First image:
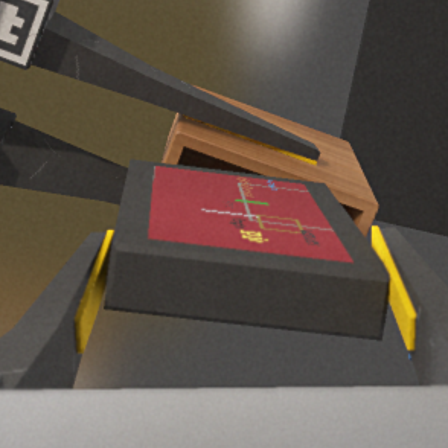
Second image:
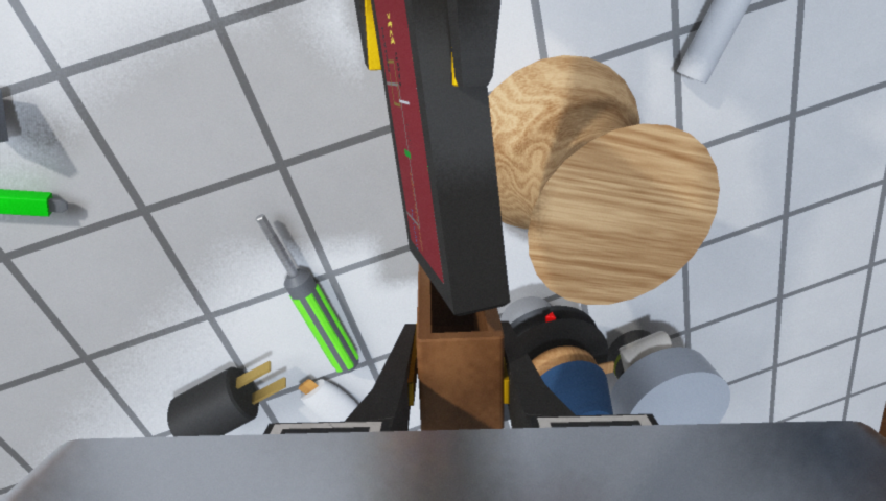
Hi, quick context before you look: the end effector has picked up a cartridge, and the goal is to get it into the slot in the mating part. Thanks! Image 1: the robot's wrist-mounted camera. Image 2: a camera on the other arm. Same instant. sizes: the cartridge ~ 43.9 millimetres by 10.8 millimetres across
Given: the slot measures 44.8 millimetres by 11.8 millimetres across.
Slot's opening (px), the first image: (265, 201)
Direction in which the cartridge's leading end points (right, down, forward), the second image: [0.13, 0.94, 0.31]

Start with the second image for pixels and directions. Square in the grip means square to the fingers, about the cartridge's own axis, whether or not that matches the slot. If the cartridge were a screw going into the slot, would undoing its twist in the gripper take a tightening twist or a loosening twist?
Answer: It would take a loosening twist of 9 degrees.
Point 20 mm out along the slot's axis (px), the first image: (268, 231)
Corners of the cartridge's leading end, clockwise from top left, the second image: (414, 253), (449, 246), (504, 306), (458, 316)
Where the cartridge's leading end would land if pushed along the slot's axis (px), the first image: (225, 183)
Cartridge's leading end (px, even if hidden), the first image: (224, 193)
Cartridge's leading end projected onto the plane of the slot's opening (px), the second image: (453, 306)

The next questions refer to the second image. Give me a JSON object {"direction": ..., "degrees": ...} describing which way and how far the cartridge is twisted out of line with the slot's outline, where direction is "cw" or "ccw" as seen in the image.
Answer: {"direction": "ccw", "degrees": 12}

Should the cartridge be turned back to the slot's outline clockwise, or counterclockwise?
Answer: clockwise
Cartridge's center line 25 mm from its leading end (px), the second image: (437, 162)

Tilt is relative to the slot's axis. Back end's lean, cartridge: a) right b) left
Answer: b

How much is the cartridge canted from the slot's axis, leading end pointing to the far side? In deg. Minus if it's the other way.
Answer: -2

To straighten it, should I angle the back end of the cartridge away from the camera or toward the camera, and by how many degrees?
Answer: Toward the camera, 2 degrees

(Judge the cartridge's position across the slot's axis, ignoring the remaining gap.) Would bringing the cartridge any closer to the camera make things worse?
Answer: Yes
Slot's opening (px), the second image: (454, 287)
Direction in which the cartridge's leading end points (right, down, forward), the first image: [-0.05, -0.15, 0.99]
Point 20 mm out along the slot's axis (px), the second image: (452, 206)
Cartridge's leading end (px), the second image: (453, 276)
